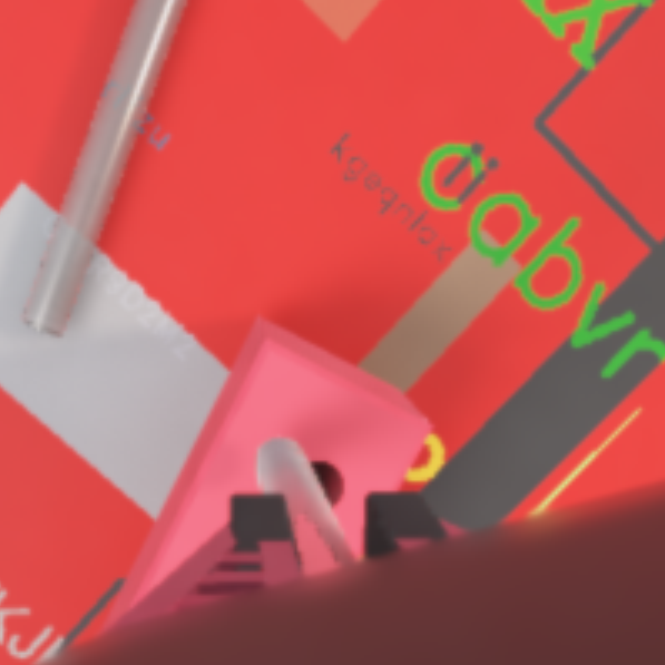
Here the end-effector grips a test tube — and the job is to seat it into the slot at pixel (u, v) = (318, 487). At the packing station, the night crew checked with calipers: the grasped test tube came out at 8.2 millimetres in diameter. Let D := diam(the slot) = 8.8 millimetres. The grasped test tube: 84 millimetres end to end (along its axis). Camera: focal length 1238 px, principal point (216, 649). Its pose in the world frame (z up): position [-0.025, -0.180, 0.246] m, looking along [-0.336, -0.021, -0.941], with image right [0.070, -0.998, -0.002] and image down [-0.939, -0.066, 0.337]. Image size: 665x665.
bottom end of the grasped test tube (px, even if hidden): (279, 461)
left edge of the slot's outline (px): (291, 487)
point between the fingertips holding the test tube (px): (324, 556)
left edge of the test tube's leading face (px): (255, 461)
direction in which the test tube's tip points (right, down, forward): [-0.03, -0.34, 0.94]
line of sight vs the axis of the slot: 13 deg
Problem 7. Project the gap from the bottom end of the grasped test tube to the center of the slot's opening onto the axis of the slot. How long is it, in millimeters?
Unclear from nearly end-on: about 4 to 26 mm. A look from the side would settle it.
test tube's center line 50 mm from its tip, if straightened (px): (297, 542)
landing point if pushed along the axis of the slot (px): (277, 453)
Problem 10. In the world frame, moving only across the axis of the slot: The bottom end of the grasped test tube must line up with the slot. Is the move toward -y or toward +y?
-y
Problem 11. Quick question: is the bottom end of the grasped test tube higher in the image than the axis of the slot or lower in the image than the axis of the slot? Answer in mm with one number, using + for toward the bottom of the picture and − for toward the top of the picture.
-6
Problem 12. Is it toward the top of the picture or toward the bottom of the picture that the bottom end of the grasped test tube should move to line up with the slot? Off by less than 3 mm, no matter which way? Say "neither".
down
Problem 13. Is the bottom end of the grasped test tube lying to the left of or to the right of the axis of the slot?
left
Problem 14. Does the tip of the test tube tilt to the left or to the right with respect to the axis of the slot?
left
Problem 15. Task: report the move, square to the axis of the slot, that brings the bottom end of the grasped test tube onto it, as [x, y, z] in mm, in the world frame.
[-5.1, -7.2, 0.0]
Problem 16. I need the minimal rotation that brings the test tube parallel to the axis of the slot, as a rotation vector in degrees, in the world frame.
[-2, 0, 0]
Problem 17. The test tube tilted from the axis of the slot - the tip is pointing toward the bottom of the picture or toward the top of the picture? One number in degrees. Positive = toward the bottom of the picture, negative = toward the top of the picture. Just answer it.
0
